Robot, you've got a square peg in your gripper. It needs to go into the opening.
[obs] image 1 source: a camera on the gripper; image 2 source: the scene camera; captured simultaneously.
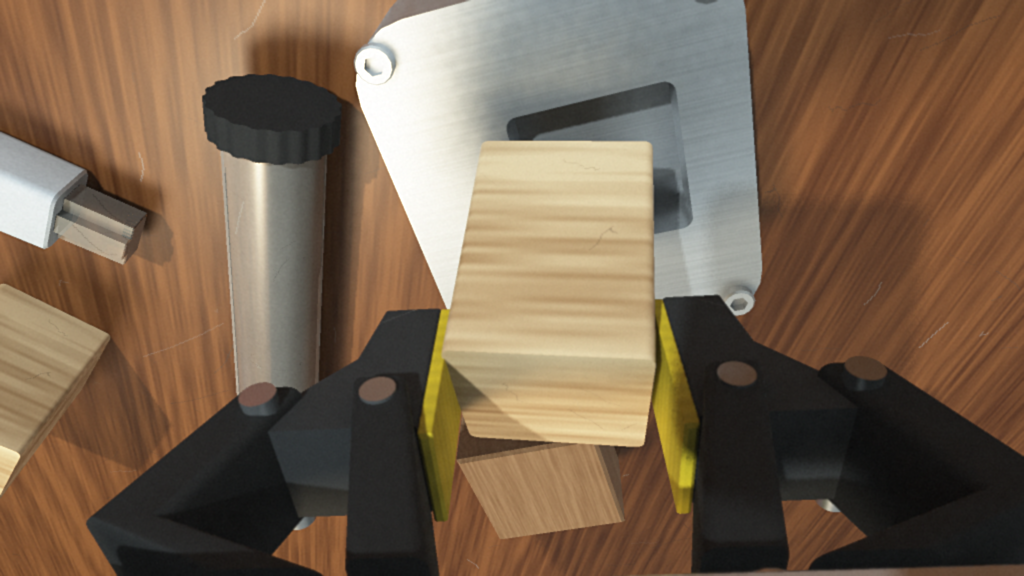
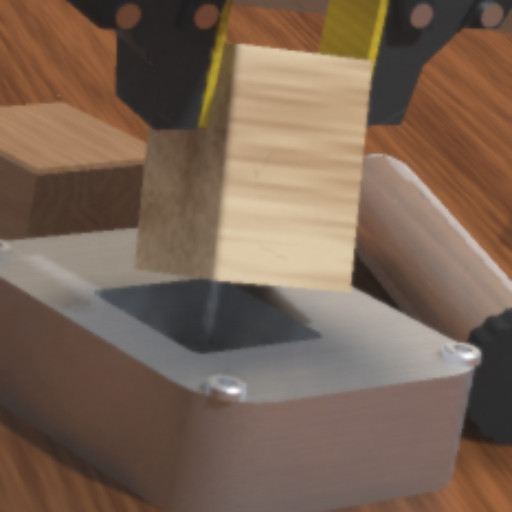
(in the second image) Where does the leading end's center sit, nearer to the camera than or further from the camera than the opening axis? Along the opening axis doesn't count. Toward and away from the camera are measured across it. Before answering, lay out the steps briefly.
The second image: leading end at (241, 280), opening at (207, 314)
The first image: leading end at (567, 200), opening at (603, 175)
Let g be the gap along the axis, d the offset away from the second image's camera, and s the offset to the right in the second image
s ≈ 4.7 mm
In the second image it looks 6.9 mm out along the axis: 0.94 g + 0.33 d = 6.9
In the first image it looks -6.9 mm across the axis (right is positive): -0.64 d - 0.77 s = -6.9
Solving: g = 5.5 mm, d = 5.1 mm
So: Further

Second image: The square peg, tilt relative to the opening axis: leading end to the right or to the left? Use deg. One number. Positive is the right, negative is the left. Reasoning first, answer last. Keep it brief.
Leading end at (241, 280)
30 mm back along its center line: (257, 111)
If it were straight, that would be at (270, 119)
The difference has a component of 14.1 px to the left
At about 5.7 px/mm, that's 14.1 / 5.7 = 2.5 mm
Its tail end leans asin(2.5 / 30) = 5° that way, so its leading end points to the right
So: 5

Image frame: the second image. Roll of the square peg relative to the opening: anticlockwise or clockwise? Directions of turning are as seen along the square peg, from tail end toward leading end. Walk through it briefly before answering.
Across its leading end, its midline runs from (171, 274) to (308, 286)
Matched to the opening, that would run from (181, 275) to (299, 284)
So it's rolled about 11° clockwise
So: Clockwise

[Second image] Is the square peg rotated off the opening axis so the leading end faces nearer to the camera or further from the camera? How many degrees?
Nearer, 17°
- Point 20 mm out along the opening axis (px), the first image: (611, 233)
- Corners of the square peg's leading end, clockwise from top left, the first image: (479, 141), (653, 141), (643, 251), (499, 248)
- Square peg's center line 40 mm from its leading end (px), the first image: (551, 399)
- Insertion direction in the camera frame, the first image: [0.04, -0.61, 0.79]
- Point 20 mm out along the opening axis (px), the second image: (227, 207)
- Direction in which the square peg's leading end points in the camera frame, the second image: [-0.10, 0.99, -0.04]
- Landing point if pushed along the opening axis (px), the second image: (235, 309)
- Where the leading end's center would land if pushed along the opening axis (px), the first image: (567, 185)
